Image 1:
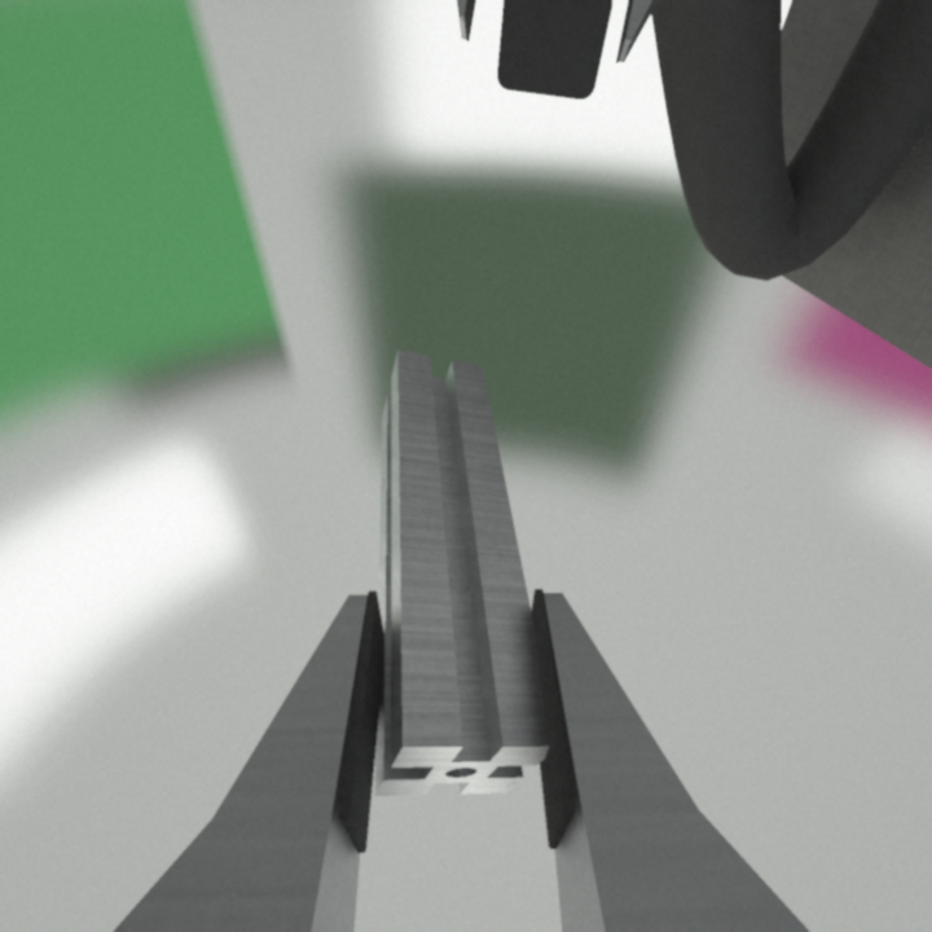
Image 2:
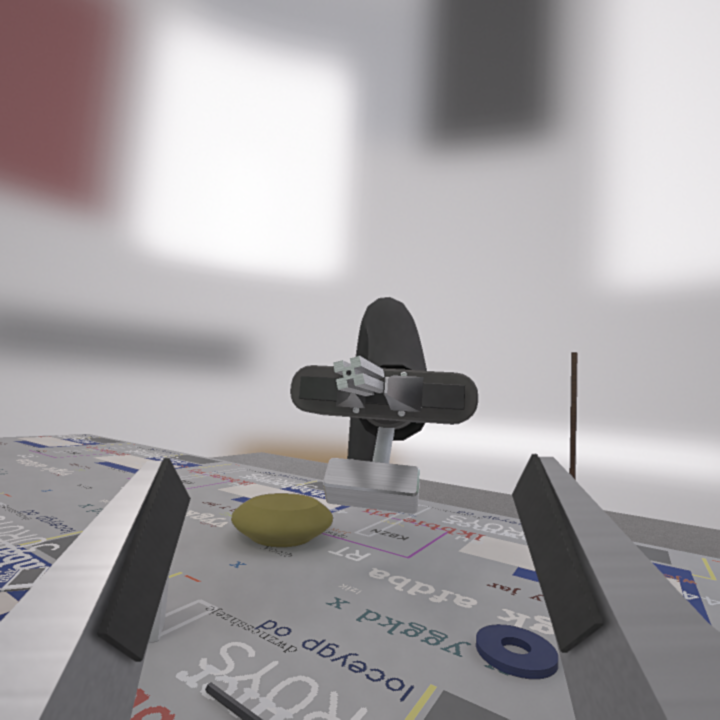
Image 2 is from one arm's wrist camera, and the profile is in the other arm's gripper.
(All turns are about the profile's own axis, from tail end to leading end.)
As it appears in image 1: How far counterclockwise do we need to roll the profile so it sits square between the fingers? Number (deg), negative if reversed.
16

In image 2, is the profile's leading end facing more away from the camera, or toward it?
toward

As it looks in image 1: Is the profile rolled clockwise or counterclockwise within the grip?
clockwise

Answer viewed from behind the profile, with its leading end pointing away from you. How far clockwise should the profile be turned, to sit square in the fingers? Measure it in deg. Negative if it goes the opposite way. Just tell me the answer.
-16

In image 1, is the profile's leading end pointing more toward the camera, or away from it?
away
